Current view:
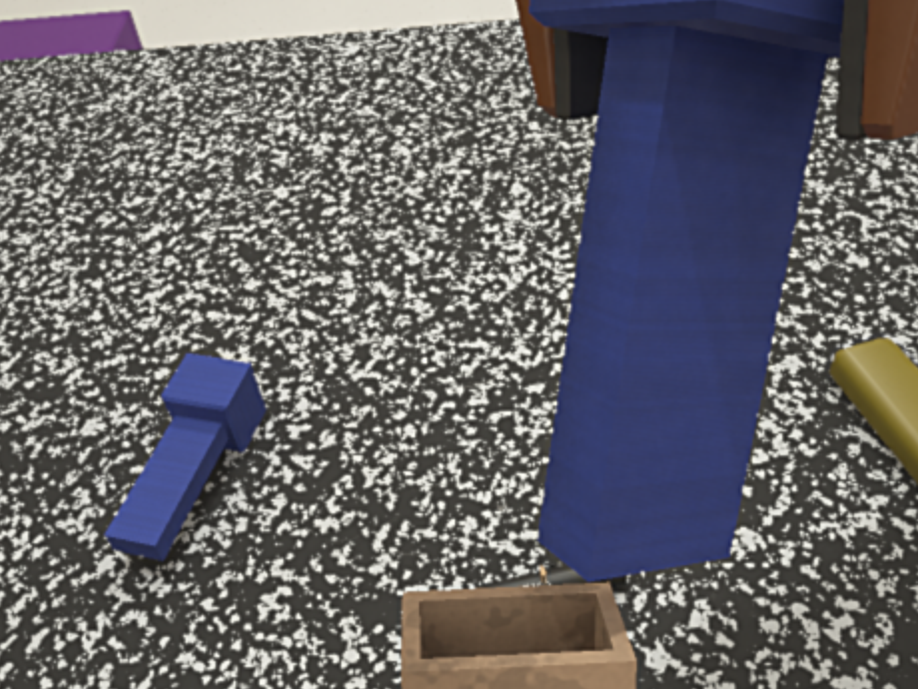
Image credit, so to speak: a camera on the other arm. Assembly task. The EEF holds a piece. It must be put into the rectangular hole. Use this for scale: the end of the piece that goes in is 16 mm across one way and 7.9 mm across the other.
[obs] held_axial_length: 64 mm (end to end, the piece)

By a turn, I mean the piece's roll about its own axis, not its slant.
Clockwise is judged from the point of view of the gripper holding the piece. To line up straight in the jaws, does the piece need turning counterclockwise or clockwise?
counterclockwise
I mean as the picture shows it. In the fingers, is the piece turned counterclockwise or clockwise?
clockwise
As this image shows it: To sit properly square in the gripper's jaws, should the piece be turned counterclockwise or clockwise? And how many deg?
counterclockwise, 12°
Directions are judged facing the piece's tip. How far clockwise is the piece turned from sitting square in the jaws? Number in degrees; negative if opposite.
-12
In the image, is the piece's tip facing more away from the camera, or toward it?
away
